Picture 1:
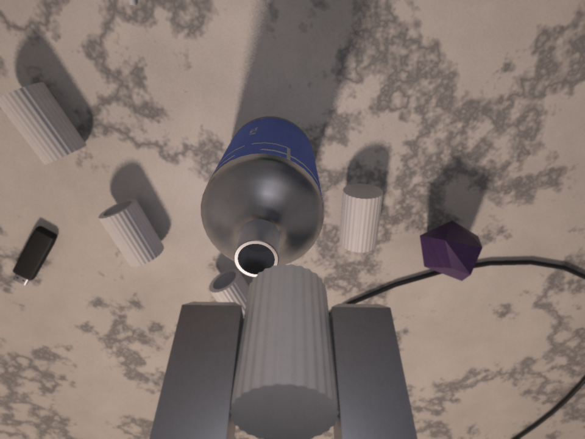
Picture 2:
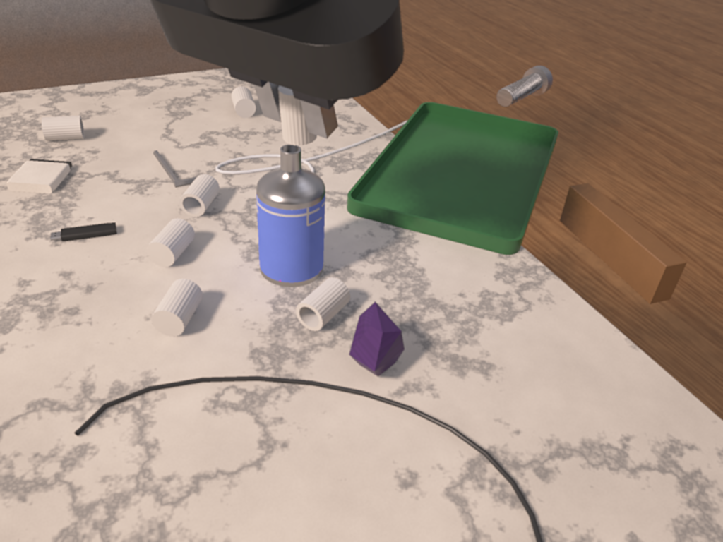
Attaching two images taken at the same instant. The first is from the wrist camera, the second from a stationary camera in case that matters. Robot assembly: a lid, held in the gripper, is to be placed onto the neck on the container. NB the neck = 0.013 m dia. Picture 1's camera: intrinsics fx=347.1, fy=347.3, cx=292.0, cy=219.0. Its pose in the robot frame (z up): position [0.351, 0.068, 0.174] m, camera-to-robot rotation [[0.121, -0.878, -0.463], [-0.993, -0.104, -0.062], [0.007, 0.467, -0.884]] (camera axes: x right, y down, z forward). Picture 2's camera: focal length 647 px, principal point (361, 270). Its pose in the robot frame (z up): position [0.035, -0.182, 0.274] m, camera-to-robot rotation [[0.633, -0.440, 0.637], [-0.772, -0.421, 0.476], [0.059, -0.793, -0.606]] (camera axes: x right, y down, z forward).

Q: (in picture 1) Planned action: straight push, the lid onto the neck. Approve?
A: No. Tilt the lid's rear end 5 degrees towards the camera, pivoting on its leading end. Move the lid 9 mm left and 2 mm towards the camera. Then guide it straight on.
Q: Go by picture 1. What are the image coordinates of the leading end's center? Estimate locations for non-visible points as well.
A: (287, 293)
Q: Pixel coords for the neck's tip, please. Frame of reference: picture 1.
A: (256, 259)
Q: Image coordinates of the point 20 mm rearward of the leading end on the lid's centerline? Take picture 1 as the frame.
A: (285, 362)
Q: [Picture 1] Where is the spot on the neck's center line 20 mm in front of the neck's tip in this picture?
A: (249, 307)
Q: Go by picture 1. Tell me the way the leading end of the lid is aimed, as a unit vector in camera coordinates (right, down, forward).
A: [0.01, -0.55, 0.84]
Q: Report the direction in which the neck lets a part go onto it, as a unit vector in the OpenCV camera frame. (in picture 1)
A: [-0.01, -0.47, 0.88]
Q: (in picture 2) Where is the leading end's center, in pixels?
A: (300, 136)
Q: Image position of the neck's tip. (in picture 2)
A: (290, 148)
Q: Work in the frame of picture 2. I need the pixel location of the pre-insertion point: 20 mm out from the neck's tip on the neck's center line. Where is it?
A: (290, 118)
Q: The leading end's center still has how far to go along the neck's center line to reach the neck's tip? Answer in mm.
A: 12 mm
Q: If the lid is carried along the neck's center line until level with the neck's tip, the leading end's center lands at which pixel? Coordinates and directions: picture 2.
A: (299, 154)
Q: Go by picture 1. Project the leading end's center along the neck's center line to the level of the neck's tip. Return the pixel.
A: (287, 267)
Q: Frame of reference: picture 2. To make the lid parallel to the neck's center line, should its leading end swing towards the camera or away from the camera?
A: Towards
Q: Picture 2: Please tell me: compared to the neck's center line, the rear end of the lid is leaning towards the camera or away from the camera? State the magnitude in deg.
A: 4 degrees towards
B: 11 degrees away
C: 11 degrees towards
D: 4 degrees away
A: A
